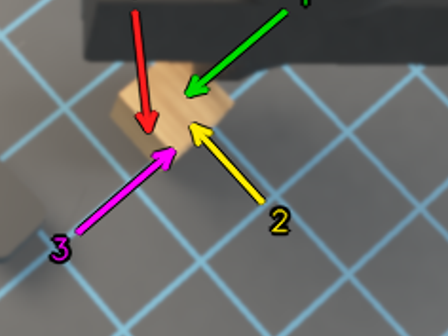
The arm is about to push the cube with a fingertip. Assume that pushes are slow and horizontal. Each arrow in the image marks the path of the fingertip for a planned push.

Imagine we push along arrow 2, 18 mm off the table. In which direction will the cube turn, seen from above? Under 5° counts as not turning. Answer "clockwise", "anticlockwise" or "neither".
neither
